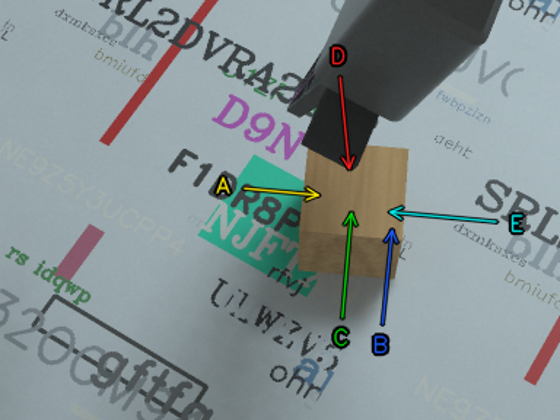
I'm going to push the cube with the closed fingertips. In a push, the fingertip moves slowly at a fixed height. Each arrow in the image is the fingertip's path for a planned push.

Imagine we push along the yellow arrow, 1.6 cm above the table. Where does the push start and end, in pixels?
From (243, 188) to (318, 195)

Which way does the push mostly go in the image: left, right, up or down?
right

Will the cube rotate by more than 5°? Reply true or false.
true
